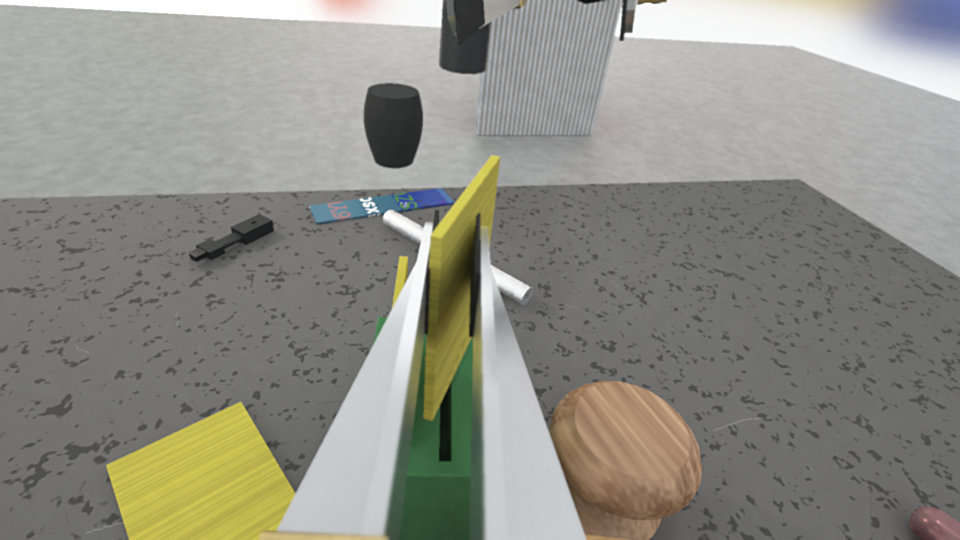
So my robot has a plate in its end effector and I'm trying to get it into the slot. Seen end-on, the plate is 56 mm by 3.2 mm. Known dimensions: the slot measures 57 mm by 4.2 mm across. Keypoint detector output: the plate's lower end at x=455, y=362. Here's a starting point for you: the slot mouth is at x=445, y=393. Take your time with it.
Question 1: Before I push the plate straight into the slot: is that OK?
No. Twist the plate 20° counterclockwise, as seen from its back end. Shift the plate 2.7 mm left and 5.7 mm towards the camera. Then push it straight in.

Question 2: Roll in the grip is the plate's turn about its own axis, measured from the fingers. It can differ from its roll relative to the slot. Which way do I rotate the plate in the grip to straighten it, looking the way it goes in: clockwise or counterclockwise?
counterclockwise

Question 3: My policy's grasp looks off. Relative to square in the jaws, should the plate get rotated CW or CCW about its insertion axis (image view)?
CCW
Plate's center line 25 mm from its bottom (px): x=460, y=312
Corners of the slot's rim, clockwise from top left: x=441, y=340, x=451, y=341, x=451, y=461, x=438, y=461
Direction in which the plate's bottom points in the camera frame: [-0.09, 0.81, 0.58]
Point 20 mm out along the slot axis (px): x=448, y=356
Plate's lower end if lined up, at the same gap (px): x=447, y=373
